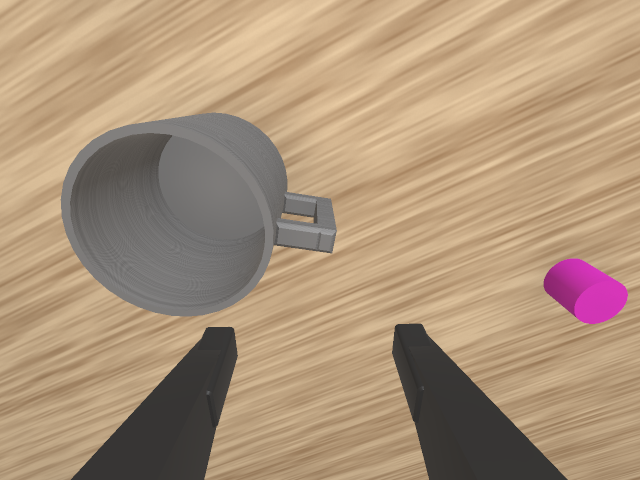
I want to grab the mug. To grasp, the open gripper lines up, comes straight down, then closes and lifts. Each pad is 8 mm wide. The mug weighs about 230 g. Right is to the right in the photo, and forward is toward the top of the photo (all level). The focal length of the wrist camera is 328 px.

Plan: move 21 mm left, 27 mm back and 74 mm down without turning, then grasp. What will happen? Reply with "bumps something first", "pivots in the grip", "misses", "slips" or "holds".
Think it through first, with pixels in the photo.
Open fingertips: (231, 285) and (316, 284)
Their height above the table: 66 mm
Way in: a finger hits the mug at (220, 309).
Answer: bumps something first

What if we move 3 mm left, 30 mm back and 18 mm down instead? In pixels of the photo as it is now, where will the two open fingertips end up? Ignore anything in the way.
(246, 373) and (366, 371)

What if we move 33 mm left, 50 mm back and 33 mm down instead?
(187, 382) and (290, 380)

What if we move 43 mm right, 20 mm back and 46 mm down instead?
(362, 304) and (463, 302)

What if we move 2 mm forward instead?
(235, 335) and (393, 332)

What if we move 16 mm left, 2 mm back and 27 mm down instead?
(208, 295) and (331, 293)

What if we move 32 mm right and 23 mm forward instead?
(355, 267) and (526, 265)
